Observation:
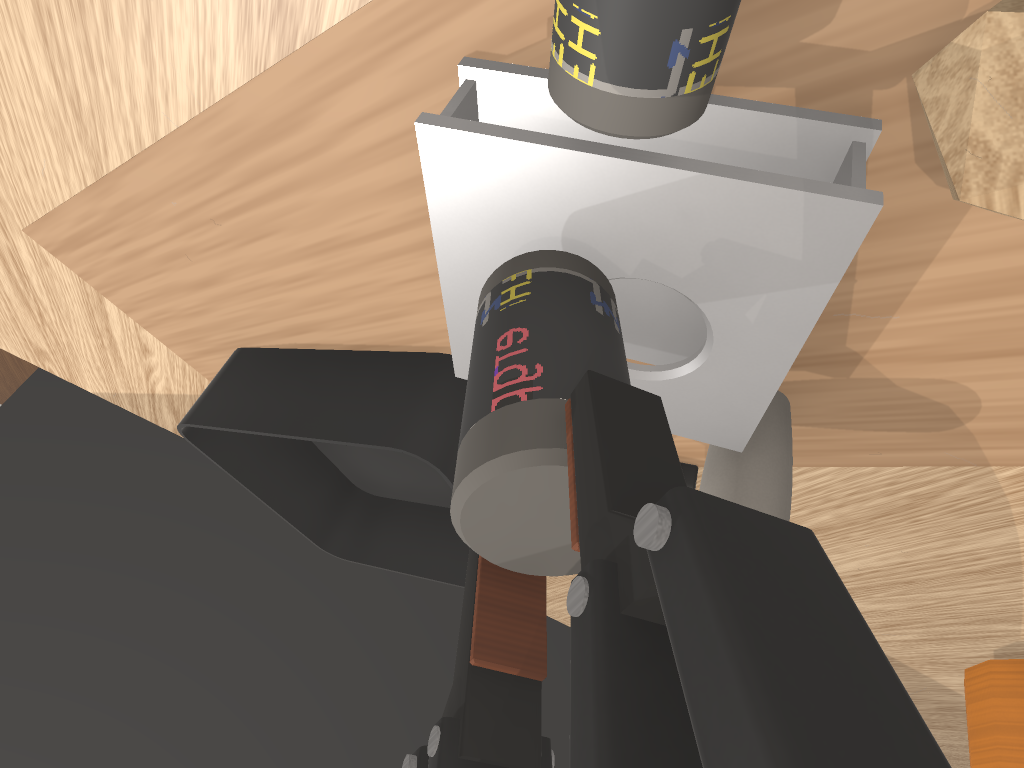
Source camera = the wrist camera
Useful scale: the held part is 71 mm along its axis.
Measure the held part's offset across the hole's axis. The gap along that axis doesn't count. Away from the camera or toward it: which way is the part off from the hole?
toward

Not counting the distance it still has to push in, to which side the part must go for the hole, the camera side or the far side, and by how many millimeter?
To the far side, 14.2 mm.

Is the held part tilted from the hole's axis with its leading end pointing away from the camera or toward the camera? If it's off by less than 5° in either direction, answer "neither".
away

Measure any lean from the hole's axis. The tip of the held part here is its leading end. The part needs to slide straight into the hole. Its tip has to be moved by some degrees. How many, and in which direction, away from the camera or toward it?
16 degrees, toward the camera.

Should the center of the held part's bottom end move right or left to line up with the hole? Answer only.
right

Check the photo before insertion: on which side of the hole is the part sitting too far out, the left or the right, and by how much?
The left, 26.1 mm
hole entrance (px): (636, 333)
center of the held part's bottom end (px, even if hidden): (546, 307)
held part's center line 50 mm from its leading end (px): (548, 443)
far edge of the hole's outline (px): (619, 371)
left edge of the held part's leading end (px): (486, 296)
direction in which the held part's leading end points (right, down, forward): [0.03, -0.65, 0.76]
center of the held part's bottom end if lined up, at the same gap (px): (626, 369)
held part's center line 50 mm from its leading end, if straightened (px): (481, 465)
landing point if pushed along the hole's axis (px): (561, 272)
